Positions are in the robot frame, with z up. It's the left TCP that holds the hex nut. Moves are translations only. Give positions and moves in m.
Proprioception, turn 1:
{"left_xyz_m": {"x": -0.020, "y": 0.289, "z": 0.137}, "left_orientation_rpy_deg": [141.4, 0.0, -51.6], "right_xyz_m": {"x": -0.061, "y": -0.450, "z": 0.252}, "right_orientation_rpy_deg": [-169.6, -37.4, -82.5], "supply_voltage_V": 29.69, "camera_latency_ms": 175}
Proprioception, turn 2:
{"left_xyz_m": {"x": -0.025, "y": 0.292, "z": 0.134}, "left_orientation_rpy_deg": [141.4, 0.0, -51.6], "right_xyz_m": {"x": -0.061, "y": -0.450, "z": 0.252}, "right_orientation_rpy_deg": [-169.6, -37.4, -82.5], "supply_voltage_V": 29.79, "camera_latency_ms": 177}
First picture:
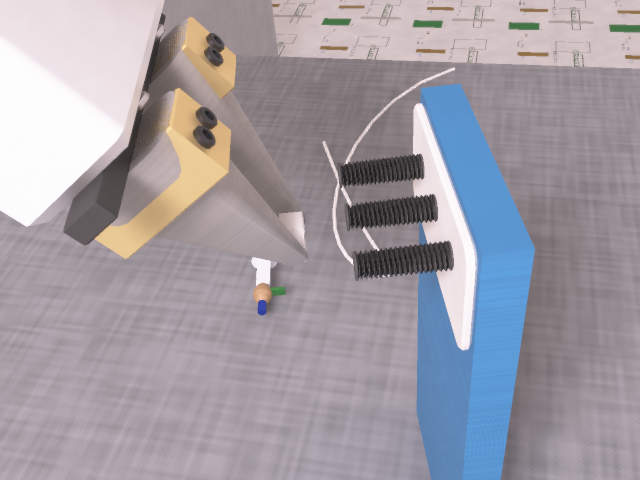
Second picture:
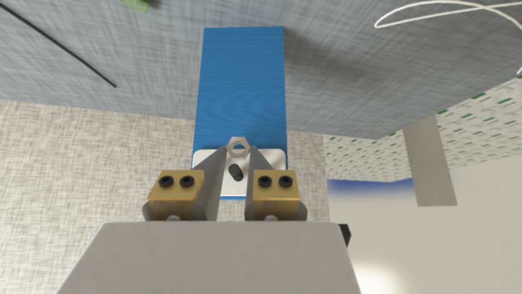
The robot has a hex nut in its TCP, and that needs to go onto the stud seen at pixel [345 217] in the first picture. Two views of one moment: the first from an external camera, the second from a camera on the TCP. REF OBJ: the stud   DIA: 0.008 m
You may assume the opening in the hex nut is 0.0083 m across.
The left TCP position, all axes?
{"x": -0.025, "y": 0.292, "z": 0.134}
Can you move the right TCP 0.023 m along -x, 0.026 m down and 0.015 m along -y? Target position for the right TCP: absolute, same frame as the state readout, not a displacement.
{"x": -0.084, "y": -0.465, "z": 0.226}
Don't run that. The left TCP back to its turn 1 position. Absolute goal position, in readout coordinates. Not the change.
{"x": -0.020, "y": 0.289, "z": 0.137}
